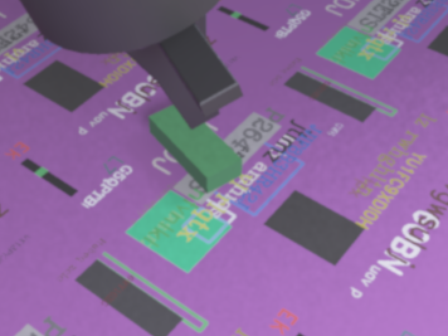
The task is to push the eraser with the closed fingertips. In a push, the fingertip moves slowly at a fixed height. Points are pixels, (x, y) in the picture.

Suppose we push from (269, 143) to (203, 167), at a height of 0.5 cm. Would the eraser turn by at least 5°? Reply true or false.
true
